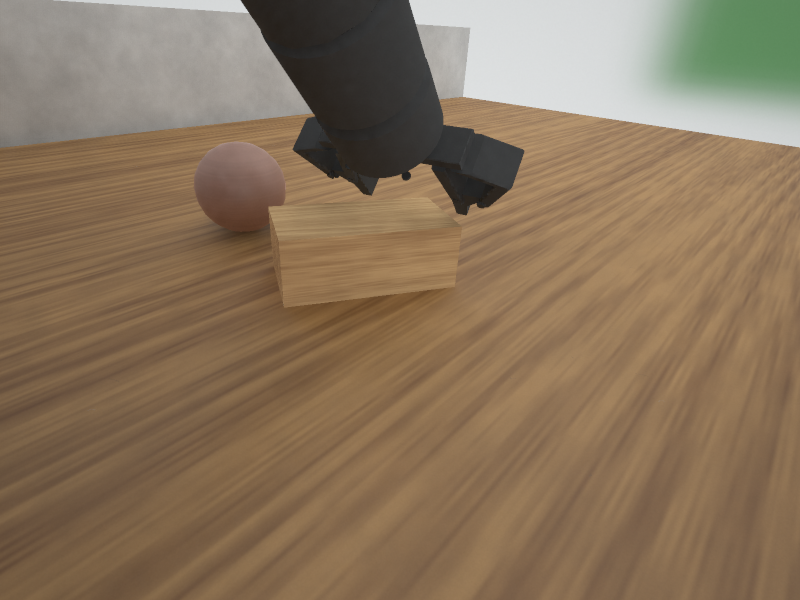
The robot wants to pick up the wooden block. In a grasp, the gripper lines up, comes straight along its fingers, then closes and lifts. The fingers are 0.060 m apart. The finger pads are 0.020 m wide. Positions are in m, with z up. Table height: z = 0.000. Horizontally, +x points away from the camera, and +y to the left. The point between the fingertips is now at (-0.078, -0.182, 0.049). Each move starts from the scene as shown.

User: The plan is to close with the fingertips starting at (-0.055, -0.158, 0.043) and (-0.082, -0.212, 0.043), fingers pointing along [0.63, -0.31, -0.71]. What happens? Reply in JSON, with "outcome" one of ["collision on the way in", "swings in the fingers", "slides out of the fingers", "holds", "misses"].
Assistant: {"outcome": "slides out of the fingers"}

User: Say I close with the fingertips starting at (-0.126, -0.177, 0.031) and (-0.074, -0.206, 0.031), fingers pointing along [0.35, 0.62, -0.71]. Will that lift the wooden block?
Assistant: No.

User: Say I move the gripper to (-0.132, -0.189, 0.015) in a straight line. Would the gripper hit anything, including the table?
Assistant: Yes.

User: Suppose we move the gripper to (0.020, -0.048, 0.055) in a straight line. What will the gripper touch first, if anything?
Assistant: The ball
